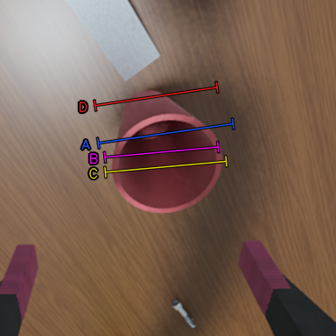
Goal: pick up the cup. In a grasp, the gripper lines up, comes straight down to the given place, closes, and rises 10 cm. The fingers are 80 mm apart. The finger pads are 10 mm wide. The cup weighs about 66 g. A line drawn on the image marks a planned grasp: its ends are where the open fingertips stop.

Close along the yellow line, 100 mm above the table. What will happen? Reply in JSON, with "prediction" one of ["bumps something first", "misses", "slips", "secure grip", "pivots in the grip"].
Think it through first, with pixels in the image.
Open fingertips: (105, 172) and (226, 161)
Way in: clear.
The fingers overlap it by 7 mm from their tips.
Width at the pads: 69 mm
Once gripped, the pads press on it head-on.
Weight: about 66 g
Center of mass: (155, 136), 4 mm horizontally from the middle of where it's gripped
The pads can hold that.
Answer: {"prediction": "secure grip"}
